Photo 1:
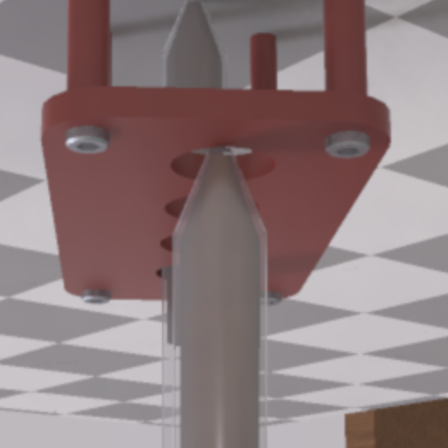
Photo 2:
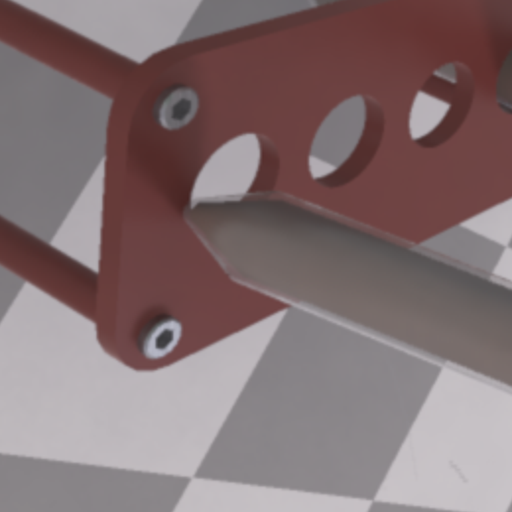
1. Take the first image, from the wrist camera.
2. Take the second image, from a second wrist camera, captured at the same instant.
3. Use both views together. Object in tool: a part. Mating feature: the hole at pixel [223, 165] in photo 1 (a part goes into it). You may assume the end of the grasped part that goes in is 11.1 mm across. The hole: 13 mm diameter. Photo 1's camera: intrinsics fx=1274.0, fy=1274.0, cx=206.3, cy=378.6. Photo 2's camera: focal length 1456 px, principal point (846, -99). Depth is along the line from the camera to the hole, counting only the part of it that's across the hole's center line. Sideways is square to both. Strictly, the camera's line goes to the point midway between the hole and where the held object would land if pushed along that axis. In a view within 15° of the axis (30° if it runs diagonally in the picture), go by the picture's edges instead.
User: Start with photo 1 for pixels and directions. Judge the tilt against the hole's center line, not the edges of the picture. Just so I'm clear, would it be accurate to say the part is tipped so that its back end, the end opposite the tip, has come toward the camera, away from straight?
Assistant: No

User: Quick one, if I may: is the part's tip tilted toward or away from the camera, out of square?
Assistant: Toward

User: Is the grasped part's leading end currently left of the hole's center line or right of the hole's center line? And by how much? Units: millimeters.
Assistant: 0 mm

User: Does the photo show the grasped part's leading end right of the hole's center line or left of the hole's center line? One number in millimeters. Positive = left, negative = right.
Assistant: 0

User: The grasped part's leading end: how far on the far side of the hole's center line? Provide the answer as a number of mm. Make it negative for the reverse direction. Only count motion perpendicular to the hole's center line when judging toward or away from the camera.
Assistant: -7

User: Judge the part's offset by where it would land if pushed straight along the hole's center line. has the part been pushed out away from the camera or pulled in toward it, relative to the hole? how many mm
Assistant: pulled in toward the camera, 7 mm
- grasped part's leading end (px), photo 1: (220, 149)
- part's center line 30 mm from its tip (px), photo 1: (219, 403)
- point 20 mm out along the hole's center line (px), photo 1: (224, 324)
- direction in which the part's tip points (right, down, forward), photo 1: [0.00, -1.00, 0.02]
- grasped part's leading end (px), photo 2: (191, 209)
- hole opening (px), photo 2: (236, 183)
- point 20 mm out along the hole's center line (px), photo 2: (354, 245)
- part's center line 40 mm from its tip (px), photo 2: (478, 323)
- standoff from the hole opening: 0 mm
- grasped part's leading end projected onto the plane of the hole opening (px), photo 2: (189, 208)
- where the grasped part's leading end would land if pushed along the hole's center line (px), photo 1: (220, 146)

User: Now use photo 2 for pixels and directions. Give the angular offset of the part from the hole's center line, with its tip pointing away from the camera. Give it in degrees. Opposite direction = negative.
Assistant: -6

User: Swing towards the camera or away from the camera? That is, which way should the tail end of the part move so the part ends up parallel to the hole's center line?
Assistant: towards
